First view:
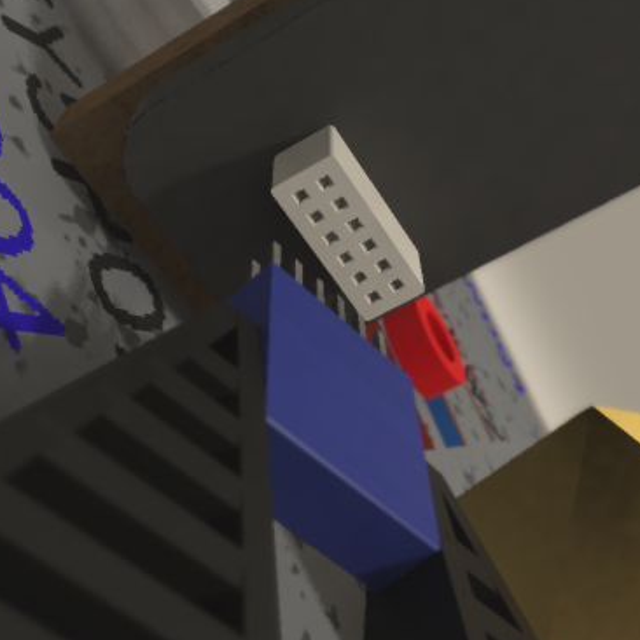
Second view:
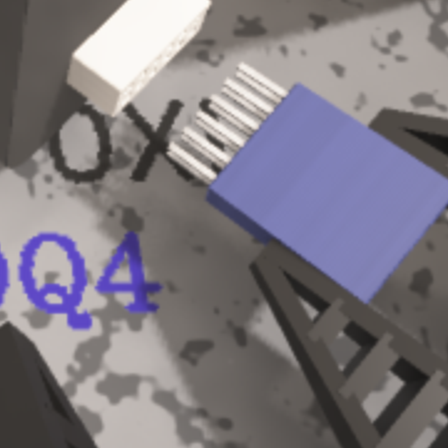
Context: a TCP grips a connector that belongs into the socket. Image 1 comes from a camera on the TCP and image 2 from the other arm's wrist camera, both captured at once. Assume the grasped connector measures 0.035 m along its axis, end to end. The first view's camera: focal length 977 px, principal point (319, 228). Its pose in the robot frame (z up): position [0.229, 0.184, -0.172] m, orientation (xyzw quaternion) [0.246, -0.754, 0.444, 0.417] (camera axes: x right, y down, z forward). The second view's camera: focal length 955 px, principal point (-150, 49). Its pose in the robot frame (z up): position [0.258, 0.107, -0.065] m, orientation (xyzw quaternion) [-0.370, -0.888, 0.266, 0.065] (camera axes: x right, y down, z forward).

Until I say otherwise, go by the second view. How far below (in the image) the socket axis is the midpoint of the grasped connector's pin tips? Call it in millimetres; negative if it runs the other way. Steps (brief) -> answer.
Tip at (204, 109), socket at (161, 59)
Gap along the axis ≈ 9.4 mm
Pushed straight in, it lands at (156, 74)
Its miss has a component of 15.7 px toward the bottom of the picture
Scale that way ≈ 6.21 px/mm
Offset = 15.7 / 6.21 = 2.5 mm
Answer: +2.5
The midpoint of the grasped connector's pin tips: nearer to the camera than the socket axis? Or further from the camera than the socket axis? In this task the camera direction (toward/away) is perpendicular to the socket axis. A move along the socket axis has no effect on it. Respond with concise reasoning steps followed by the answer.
The second view: tip at (204, 109), socket at (161, 59)
The first view: tip at (316, 300), socket at (350, 242)
Let g be the gap along the axis, d the offset away from the second view's camera, and s the offset downward in the second view
s ≈ 2.5 mm
In the second view it looks 10.0 mm out along the axis: 0.98 g + 0.18 d = 10.0
In the first view it looks 6.7 mm out along the axis: 0.5 g + 0.75 d - 0.44 s = 6.7
Solving: g = 9.5 mm, d = 4.1 mm
Answer: further
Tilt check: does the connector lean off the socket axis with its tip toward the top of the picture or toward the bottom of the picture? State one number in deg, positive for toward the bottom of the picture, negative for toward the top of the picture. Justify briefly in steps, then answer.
Tip at (204, 109)
30 mm back along its center line: (377, 230)
If it were straight, that would be at (375, 232)
The difference has a component of 2.7 px toward the top of the picture
At about 6.88 px/mm, that's 2.7 / 6.88 = 0.4 mm
Its back end leans asin(0.4 / 30) = 1° that way, so its tip points toward the bottom of the picture
Answer: +1
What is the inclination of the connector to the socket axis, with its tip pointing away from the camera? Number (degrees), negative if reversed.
+1
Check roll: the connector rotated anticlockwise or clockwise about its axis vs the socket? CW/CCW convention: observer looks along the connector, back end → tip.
anticlockwise
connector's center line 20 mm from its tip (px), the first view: (320, 406)
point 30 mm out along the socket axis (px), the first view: (358, 392)
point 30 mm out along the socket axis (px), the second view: (329, 178)
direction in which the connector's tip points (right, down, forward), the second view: [-0.69, -0.57, 0.45]
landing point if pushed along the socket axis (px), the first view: (316, 260)
